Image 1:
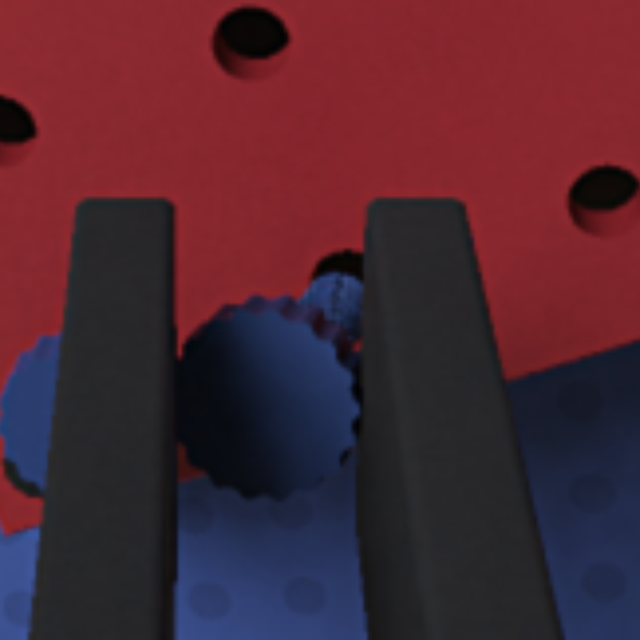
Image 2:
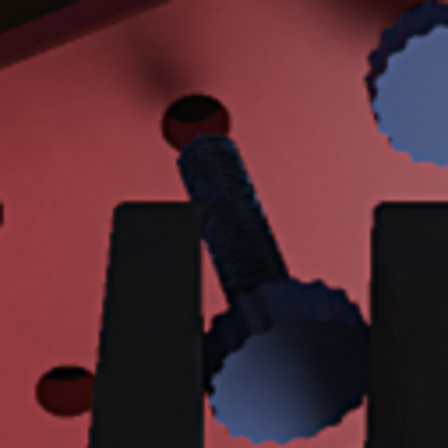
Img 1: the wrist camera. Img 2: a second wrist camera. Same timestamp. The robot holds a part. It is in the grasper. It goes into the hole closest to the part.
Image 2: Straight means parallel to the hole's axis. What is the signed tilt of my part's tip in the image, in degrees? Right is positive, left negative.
-7.7°
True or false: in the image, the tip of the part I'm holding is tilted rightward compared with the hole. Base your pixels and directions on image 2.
False
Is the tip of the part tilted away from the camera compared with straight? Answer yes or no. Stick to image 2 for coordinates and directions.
no
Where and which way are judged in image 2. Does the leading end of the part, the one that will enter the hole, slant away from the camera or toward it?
toward
